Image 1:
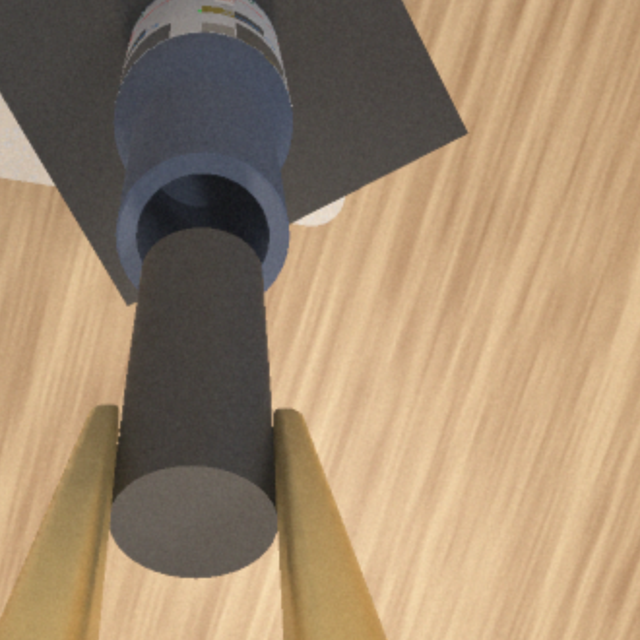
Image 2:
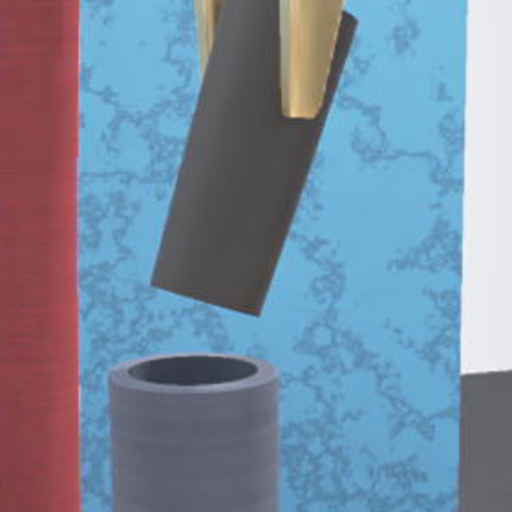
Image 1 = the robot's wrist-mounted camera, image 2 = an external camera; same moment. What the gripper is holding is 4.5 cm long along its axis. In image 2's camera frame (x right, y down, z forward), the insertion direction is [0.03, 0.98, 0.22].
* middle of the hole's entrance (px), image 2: (192, 370)
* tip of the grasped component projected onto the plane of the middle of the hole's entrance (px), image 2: (205, 368)
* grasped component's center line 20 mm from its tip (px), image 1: (198, 374)
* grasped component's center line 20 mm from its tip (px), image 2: (243, 171)
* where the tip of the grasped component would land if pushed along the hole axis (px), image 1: (202, 251)
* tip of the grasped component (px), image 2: (204, 301)

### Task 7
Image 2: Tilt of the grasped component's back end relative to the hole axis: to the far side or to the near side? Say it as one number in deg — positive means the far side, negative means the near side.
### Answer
9.1

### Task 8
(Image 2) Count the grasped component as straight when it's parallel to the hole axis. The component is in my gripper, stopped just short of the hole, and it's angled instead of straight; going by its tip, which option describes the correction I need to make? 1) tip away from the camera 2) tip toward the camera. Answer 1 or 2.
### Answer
1
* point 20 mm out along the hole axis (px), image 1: (202, 285)
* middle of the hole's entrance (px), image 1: (202, 237)

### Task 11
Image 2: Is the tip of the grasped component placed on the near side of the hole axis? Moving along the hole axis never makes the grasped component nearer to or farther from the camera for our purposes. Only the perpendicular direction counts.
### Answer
no

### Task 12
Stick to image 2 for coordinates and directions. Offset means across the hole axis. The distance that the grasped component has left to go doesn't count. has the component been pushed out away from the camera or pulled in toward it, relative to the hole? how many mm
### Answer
pushed out away from the camera, 1.0 mm
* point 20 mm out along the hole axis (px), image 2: (190, 237)
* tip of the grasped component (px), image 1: (202, 275)
